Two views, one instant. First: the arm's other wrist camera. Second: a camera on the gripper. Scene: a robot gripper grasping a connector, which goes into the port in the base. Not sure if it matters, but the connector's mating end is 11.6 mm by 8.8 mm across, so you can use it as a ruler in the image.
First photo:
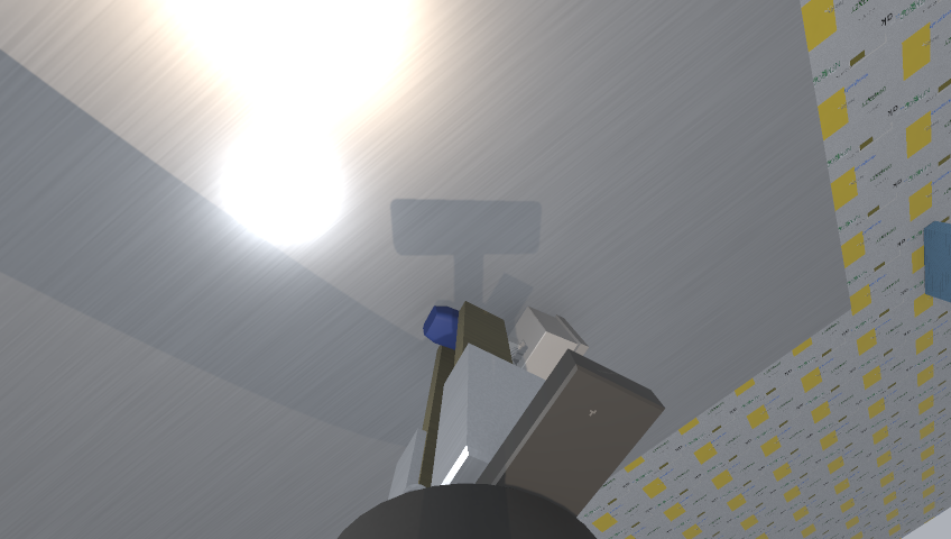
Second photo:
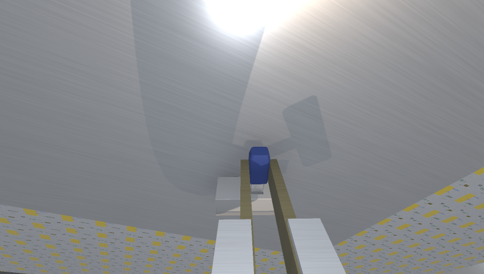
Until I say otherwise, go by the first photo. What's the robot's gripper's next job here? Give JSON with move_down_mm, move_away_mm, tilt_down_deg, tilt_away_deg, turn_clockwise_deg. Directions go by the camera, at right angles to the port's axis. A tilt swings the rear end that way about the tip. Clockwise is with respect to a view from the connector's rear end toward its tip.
{"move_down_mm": 0.0, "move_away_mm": 0.0, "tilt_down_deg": 0, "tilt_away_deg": 0, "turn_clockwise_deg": 0}

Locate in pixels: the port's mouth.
[519, 352]

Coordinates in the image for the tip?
[513, 350]

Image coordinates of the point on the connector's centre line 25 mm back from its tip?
[474, 336]

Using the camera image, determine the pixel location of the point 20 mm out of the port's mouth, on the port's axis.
[488, 341]

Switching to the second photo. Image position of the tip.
[257, 188]

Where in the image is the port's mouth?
[256, 191]

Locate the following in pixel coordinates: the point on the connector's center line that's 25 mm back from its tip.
[258, 171]

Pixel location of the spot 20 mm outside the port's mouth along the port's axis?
[257, 178]

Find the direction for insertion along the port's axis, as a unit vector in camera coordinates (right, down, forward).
[0.01, 0.78, 0.63]

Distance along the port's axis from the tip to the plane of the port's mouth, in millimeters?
3.7 mm

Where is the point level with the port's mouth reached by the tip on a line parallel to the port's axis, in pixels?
[256, 191]

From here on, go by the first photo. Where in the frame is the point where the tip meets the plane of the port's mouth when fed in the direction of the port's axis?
[519, 352]

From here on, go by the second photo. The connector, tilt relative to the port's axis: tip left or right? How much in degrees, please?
0 degrees
